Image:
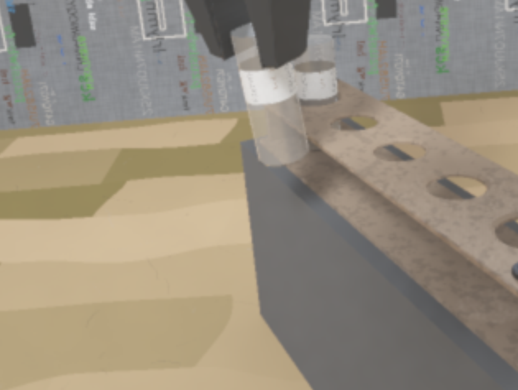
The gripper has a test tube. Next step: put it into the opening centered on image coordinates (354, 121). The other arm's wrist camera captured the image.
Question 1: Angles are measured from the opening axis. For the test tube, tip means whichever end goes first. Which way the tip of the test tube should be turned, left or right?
It should be turned to the left.
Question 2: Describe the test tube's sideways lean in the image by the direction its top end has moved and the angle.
Left, 6°
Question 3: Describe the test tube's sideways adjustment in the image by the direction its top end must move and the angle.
Right, 6°
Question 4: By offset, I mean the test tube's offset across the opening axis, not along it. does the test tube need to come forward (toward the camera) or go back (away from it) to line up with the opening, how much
back, 29.2 mm
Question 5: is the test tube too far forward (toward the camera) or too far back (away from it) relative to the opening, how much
too far forward, 29.2 mm
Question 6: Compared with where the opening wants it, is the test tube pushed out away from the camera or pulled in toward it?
Pulled in
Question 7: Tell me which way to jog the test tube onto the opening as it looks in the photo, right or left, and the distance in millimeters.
Right, 25.3 millimeters
